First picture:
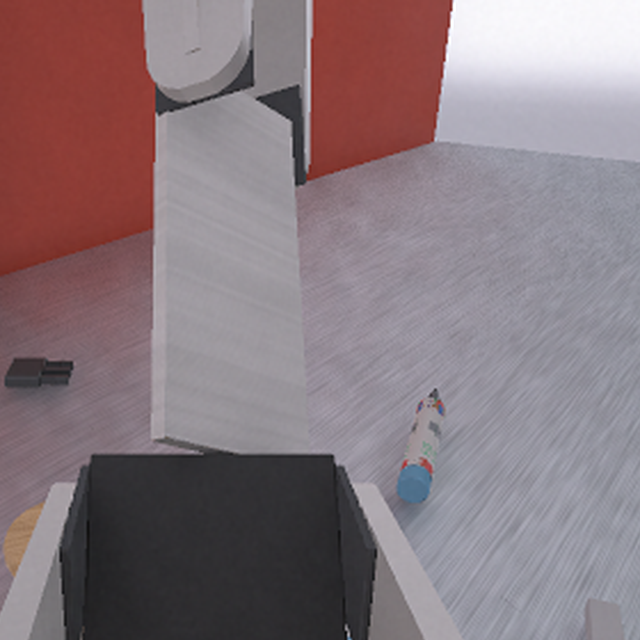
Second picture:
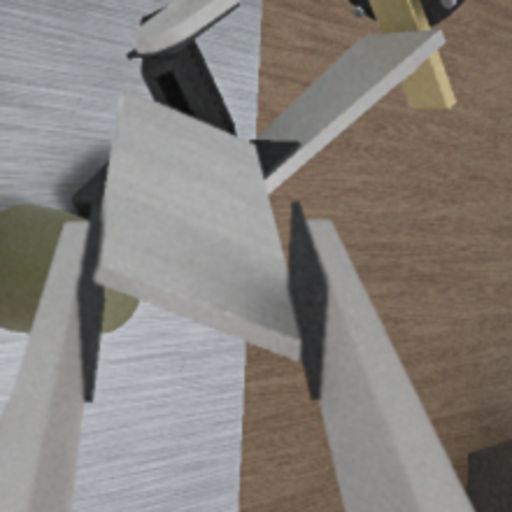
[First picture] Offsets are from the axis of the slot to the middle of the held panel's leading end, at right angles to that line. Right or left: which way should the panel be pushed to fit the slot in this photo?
It should be pushed to the left.
